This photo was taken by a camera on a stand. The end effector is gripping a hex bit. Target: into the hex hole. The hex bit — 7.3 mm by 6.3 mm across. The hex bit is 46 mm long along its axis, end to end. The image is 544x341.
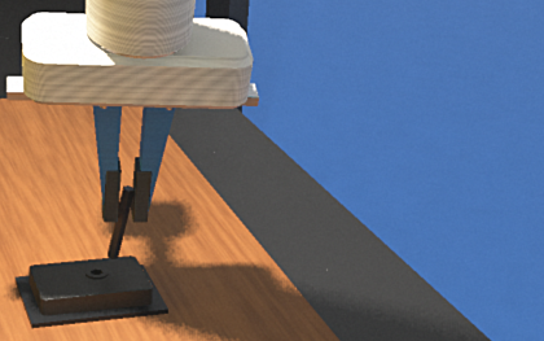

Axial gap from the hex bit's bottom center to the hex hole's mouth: 8 mm

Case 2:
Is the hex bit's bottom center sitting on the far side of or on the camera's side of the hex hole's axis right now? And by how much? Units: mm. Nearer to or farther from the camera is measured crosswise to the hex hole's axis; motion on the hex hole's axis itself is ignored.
5 mm to the far side

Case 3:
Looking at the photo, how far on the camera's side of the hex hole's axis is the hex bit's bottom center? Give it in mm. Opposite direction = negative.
-5
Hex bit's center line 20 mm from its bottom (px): [119, 227]

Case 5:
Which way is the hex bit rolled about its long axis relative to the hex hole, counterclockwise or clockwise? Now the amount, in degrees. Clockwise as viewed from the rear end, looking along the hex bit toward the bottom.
Can't tell exactly from this view: probably between 23.0° clockwise and 26.0° counterclockwise. I'd look again from closer, or from another side.

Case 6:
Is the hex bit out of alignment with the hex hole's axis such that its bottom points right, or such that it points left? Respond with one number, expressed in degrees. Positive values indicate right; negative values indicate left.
-11.3

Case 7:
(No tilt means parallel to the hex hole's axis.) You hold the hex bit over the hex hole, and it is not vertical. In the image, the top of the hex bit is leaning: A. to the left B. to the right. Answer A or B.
B
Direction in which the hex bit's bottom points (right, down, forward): [-0.24, 0.79, 0.56]

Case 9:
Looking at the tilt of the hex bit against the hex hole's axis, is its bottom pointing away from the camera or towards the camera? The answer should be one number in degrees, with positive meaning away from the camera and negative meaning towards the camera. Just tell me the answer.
5.0
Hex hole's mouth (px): [96, 272]
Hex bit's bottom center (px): [112, 256]
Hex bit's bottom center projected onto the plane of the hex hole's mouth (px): [112, 268]
